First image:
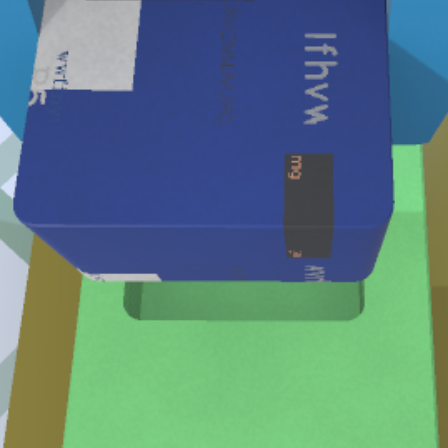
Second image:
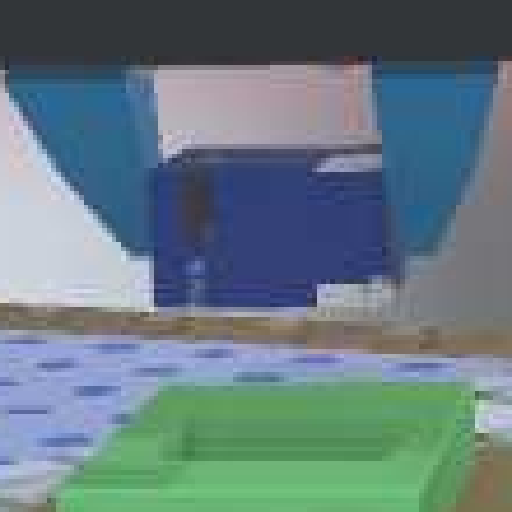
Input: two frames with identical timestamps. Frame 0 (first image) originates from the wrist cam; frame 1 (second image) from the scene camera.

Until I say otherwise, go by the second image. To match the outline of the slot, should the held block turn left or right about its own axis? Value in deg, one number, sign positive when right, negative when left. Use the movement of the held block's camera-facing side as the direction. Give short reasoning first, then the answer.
Across its bottom, its midline runs from (170, 291) to (397, 291)
Matched to the slot, that would run from (170, 291) to (397, 291)
So it's rolled about 0°
So: 0
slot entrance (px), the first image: (247, 206)
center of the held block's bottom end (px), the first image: (232, 147)
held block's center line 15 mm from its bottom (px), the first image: (221, 100)
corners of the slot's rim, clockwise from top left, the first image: (141, 104), (360, 105), (365, 321), (121, 320)
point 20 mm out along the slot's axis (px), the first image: (238, 166)
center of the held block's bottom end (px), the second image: (283, 291)
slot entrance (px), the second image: (286, 437)
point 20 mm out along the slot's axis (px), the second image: (283, 335)
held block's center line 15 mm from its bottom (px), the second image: (281, 213)
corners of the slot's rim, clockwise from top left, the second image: (190, 416), (415, 416), (389, 460), (150, 459)
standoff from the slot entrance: 28.4 mm
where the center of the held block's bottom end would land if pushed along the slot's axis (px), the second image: (287, 437)
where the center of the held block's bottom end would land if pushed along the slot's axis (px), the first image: (246, 208)

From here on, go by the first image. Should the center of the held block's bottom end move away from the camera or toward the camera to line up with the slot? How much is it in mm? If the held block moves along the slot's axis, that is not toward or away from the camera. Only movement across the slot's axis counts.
away, 0.3 mm
